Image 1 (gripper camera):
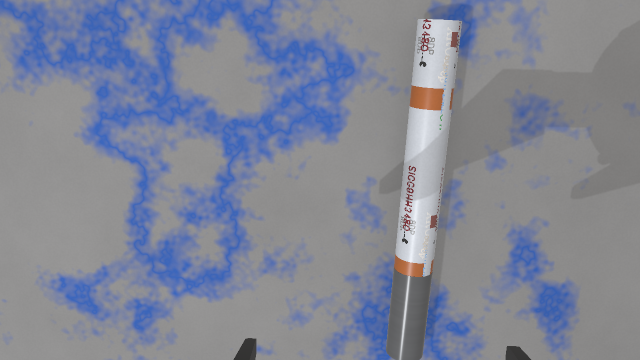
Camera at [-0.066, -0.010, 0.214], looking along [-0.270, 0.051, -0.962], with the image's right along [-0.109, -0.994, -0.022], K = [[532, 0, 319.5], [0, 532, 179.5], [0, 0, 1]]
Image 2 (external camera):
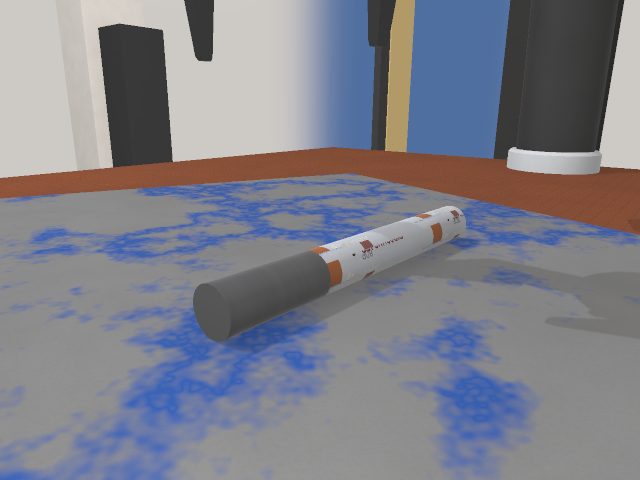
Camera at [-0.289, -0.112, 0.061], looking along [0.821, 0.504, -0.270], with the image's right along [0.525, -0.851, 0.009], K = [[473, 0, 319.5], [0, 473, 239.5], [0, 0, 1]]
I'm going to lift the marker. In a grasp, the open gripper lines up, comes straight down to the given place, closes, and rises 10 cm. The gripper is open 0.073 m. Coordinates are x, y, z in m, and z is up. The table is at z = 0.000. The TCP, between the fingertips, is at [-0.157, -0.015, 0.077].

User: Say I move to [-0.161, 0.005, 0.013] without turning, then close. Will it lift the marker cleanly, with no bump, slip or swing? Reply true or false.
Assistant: false

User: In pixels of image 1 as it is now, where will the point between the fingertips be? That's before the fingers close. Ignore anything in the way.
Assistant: [319, 271]

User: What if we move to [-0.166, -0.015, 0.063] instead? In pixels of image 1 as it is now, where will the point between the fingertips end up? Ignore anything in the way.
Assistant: [379, 346]

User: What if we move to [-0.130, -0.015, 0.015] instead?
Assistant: [361, 197]

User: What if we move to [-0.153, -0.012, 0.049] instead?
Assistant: [363, 291]
